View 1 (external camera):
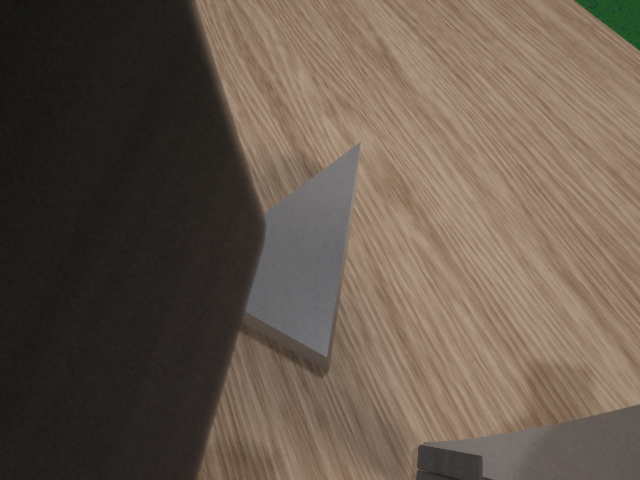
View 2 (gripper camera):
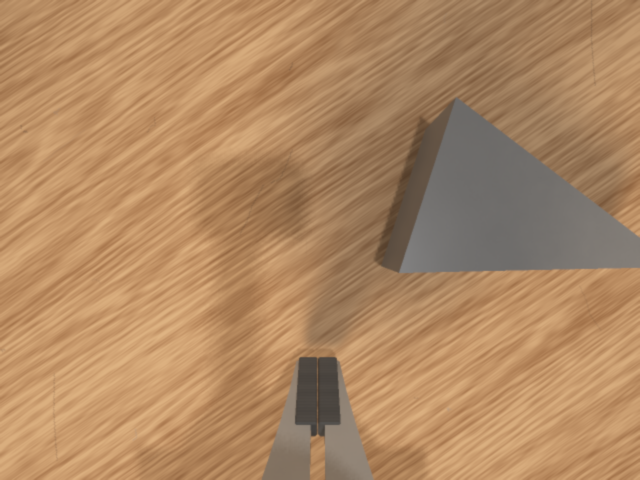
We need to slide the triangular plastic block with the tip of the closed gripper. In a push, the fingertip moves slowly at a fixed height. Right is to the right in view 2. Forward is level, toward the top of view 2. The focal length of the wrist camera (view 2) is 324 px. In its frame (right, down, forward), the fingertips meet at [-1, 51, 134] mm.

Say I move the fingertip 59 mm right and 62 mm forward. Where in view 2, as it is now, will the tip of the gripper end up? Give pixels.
[460, 213]

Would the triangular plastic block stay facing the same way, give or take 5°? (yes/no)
no

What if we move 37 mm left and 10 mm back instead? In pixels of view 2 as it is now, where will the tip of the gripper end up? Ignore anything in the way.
[229, 388]

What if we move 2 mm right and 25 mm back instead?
[321, 422]

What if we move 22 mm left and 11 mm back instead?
[264, 388]

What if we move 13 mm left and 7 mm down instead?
[288, 356]

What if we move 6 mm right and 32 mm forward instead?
[333, 284]
